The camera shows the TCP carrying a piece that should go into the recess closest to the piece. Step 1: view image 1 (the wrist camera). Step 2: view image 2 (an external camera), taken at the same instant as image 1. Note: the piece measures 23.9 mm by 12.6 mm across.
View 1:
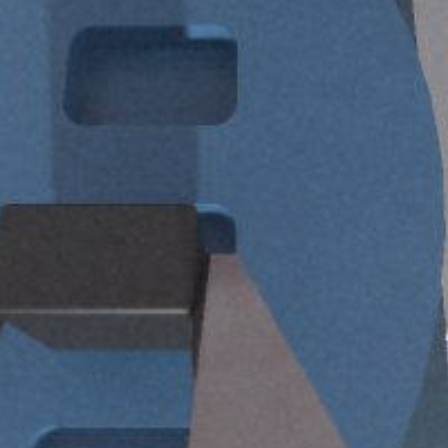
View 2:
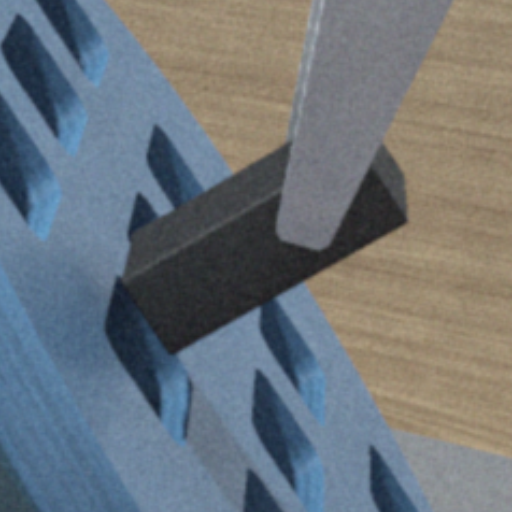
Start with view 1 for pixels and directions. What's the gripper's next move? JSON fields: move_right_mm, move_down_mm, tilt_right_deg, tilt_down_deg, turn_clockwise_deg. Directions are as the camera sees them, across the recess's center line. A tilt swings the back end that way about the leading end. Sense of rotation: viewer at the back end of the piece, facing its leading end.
{"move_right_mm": 0.2, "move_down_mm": -7.8, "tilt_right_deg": 0, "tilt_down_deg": 0, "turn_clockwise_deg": 0}
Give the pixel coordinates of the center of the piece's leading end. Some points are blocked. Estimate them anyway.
(131, 307)
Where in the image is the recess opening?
(140, 263)
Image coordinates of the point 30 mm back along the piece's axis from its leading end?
(101, 266)
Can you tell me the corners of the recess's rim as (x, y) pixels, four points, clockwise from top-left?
(51, 203), (236, 203), (235, 327), (37, 327)
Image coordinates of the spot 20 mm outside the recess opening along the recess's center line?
(123, 233)
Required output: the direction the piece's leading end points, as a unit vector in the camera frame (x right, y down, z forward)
[0.00, 0.46, 0.89]
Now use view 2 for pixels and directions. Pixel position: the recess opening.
(149, 358)
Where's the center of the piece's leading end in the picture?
(150, 294)
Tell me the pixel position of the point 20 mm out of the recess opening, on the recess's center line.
(277, 286)
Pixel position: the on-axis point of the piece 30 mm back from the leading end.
(344, 182)
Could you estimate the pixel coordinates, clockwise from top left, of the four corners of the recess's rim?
(118, 267), (194, 380), (183, 456), (101, 334)
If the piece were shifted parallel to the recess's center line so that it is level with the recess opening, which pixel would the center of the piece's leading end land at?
(119, 312)
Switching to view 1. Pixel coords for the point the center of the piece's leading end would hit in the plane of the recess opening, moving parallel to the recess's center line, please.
(135, 313)
